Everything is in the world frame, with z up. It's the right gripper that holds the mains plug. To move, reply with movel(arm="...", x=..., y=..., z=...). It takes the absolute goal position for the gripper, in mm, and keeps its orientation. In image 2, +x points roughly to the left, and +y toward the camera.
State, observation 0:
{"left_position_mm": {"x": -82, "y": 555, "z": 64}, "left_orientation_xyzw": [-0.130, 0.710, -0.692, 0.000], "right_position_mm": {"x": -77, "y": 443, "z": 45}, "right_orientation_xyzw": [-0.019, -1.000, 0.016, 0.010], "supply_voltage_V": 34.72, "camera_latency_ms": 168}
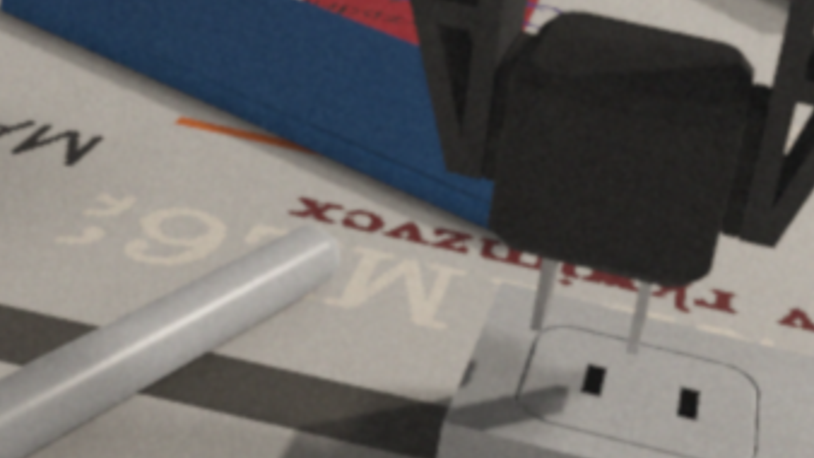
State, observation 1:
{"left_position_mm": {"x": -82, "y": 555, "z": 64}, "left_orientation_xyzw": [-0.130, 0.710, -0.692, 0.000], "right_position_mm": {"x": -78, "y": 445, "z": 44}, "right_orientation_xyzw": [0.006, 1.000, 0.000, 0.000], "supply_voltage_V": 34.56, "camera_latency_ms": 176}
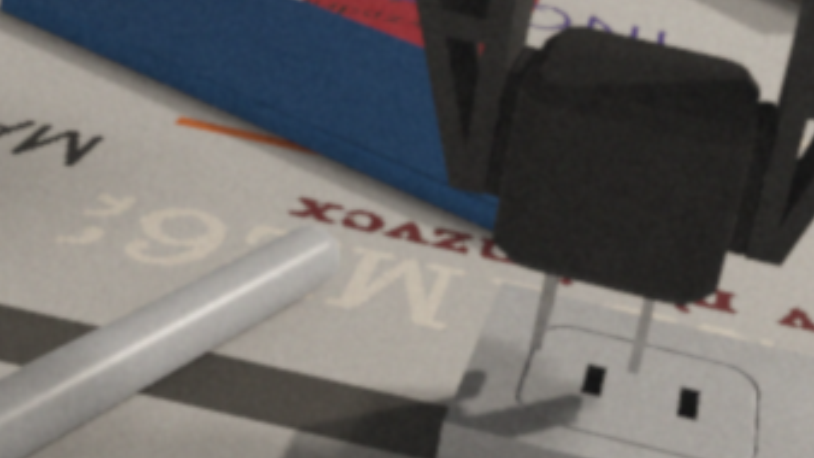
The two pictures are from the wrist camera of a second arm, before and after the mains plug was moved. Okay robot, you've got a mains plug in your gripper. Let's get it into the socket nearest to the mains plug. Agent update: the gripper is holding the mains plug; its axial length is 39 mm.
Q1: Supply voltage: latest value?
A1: 34.56 V
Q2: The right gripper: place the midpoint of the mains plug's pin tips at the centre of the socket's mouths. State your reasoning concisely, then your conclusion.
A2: Now at {"x": -78, "y": 445, "z": 44}
Move by {"x": -8, "y": -2, "z": -5}
x: -78 - 8 = -86
y: 445 - 2 = 443
z: 44 - 5 = 39
=> movel(arm="right", x=-86, y=443, z=39)
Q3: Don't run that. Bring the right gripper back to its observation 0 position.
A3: movel(arm="right", x=-77, y=443, z=45)
